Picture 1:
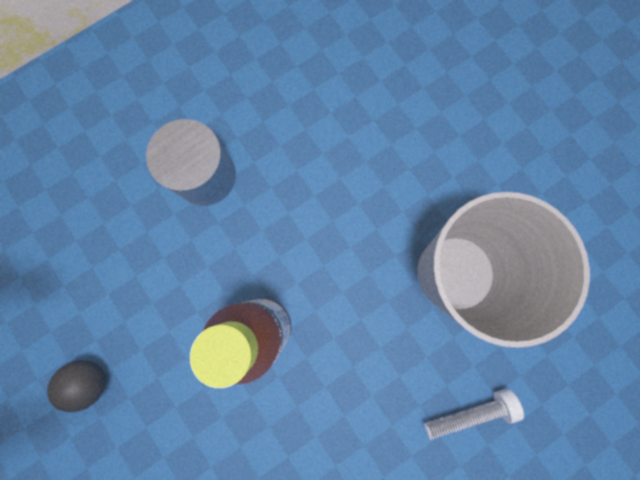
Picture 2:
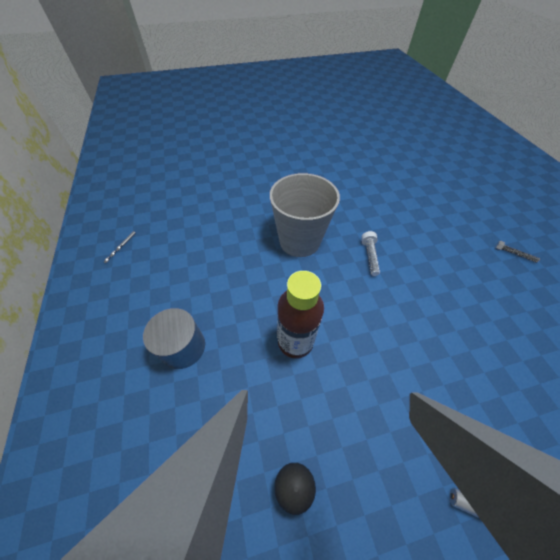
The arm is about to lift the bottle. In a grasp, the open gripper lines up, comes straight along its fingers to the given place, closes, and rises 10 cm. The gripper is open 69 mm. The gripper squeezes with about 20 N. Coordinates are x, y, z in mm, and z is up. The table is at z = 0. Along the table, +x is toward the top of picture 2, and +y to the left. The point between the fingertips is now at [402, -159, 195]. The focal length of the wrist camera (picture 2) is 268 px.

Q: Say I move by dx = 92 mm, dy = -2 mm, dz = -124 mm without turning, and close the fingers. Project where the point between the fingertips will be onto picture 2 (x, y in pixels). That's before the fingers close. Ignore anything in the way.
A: [302, 324]

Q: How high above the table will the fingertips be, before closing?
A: 71 mm

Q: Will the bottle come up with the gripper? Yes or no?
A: Yes
